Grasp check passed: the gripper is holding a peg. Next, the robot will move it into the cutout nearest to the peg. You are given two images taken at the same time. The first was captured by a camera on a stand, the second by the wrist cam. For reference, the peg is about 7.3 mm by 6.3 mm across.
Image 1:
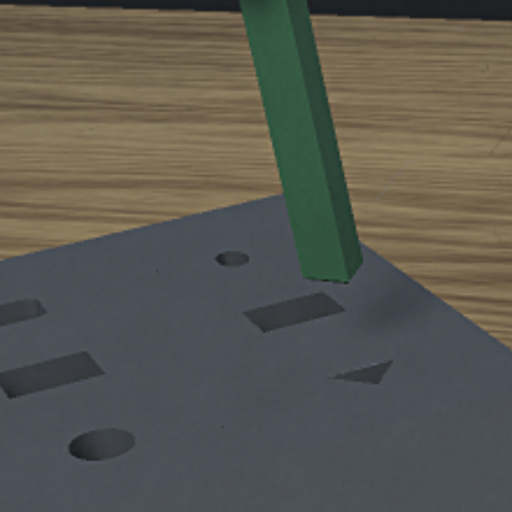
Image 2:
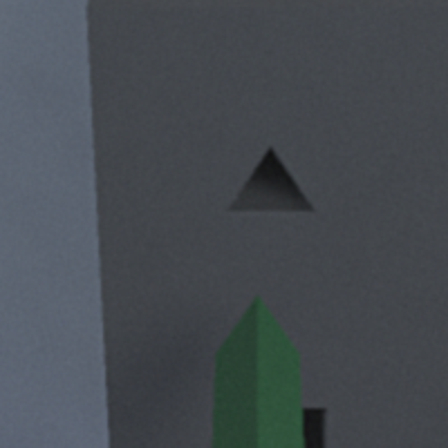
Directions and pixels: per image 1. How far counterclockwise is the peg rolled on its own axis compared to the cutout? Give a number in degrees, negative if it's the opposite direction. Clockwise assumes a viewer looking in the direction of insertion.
0

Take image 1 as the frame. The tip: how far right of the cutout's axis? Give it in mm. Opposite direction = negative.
-0.6

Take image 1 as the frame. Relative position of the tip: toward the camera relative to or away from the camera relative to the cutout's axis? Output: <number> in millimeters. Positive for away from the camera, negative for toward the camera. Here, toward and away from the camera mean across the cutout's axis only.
7.7

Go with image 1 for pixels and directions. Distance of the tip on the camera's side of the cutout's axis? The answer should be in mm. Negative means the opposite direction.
-7.7
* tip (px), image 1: (339, 276)
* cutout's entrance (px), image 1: (365, 373)
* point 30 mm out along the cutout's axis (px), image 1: (308, 116)
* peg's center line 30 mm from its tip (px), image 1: (281, 18)
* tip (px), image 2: (257, 331)
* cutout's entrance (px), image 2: (270, 190)
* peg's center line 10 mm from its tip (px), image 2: (257, 416)
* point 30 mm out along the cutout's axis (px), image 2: (273, 440)
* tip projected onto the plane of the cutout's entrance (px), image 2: (257, 260)
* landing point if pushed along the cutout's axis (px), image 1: (356, 354)
